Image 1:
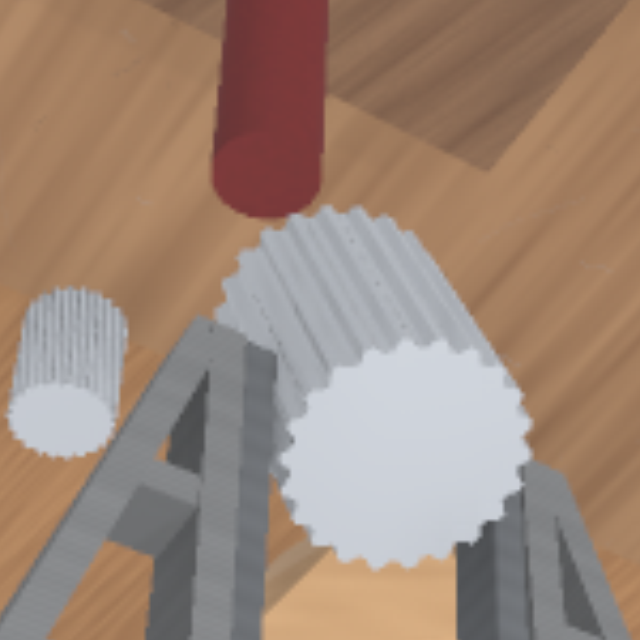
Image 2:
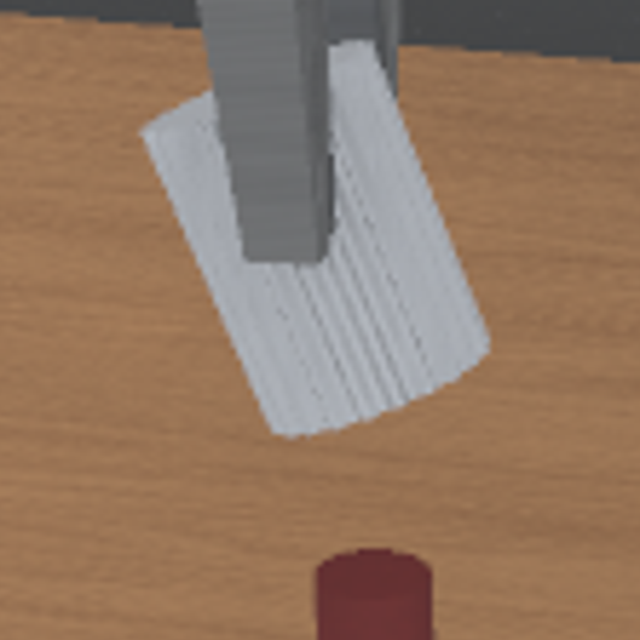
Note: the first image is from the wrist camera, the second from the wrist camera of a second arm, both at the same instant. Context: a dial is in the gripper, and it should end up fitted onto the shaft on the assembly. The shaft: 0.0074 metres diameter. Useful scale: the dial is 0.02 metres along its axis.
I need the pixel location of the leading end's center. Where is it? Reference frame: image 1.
(329, 312)
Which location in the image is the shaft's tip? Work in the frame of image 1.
(266, 176)
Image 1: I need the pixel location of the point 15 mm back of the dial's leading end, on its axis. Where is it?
(387, 419)
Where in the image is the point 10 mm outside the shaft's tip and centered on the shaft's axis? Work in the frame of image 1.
(259, 275)
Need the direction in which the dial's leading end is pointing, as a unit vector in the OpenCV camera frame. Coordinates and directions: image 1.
[-0.28, -0.42, 0.86]
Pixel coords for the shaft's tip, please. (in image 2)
(372, 574)
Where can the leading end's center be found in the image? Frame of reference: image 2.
(380, 386)
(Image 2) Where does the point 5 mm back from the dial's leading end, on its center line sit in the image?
(350, 312)
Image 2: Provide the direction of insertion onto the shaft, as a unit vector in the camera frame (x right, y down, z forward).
[-0.02, 0.85, 0.52]
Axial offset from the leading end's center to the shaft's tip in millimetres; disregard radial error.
10.6 mm
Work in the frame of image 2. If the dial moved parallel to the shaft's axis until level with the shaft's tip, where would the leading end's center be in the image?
(386, 540)
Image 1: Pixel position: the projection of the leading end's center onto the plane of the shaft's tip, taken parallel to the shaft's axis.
(332, 207)
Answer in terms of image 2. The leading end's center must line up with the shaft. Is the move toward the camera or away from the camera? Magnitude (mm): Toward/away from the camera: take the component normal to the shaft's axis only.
toward, 5.0 mm
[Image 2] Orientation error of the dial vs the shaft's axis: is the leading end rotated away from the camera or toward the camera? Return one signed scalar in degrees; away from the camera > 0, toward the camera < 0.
-8.6
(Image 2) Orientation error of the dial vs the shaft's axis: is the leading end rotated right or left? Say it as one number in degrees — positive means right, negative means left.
20.1
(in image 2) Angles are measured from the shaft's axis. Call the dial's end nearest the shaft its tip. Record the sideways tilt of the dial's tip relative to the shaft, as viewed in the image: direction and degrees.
Right, 20.1°
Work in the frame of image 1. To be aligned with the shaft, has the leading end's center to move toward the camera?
yes
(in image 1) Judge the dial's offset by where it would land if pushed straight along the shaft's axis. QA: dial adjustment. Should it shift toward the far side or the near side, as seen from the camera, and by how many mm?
Near side, 2.3 mm
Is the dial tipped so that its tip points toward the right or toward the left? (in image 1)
Its tip points toward the left.
